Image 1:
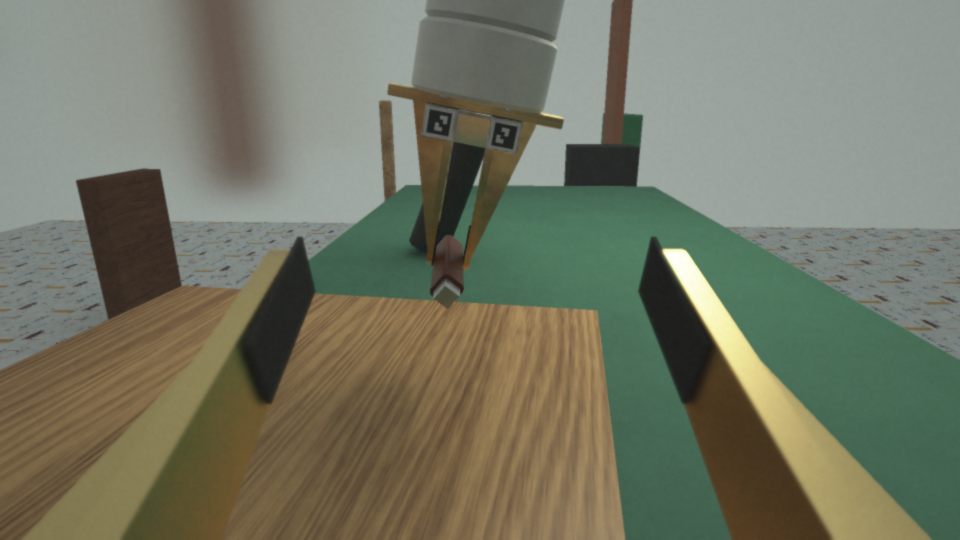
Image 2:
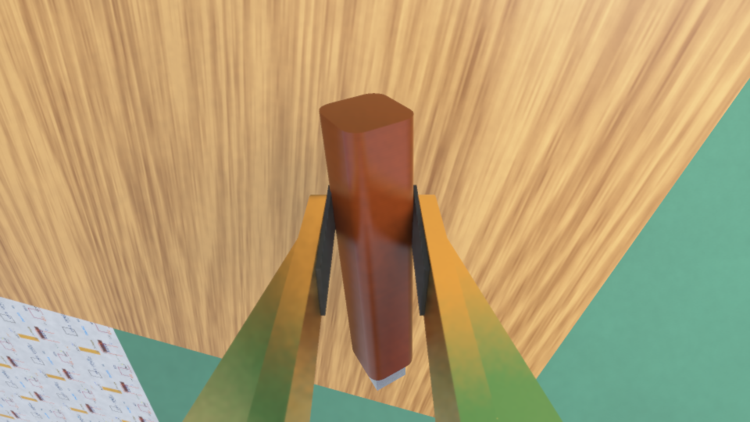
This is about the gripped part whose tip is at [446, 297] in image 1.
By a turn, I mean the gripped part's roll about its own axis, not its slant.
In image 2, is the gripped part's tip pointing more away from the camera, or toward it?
away

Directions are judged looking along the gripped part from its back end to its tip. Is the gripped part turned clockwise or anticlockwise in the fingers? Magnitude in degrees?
anticlockwise, 29°
